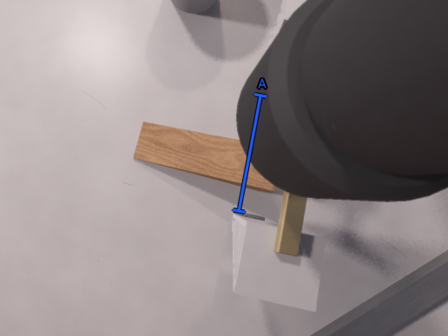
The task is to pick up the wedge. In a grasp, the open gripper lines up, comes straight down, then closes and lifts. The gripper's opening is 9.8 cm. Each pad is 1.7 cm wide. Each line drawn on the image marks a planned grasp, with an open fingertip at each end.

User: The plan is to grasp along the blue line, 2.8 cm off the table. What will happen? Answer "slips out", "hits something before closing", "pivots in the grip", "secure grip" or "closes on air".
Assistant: secure grip
